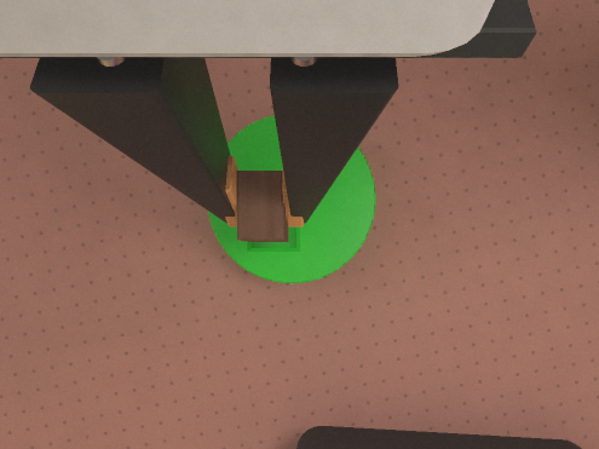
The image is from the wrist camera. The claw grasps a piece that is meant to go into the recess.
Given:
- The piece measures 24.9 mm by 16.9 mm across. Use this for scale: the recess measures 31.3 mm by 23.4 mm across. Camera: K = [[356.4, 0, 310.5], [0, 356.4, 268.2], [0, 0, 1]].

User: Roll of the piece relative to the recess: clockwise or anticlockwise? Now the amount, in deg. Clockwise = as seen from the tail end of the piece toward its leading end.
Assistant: 0 degrees
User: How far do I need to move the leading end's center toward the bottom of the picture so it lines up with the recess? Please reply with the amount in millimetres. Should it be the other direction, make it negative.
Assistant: -1.1
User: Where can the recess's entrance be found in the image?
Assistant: (273,217)
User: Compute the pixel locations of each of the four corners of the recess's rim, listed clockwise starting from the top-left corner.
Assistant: (251,187), (295,187), (296,247), (251,247)
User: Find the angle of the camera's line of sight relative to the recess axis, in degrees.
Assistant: 8
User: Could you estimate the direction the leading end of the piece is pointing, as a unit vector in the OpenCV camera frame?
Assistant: [0.00, -0.05, 1.00]
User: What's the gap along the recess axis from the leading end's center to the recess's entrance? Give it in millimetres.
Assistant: Unclear when looking along the axis: probably 25 to 45 mm. A look from the side would help.
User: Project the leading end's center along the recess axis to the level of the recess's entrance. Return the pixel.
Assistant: (276,219)
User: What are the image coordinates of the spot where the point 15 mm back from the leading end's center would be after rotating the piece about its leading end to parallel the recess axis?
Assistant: (264,209)
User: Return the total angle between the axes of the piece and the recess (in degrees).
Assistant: 0
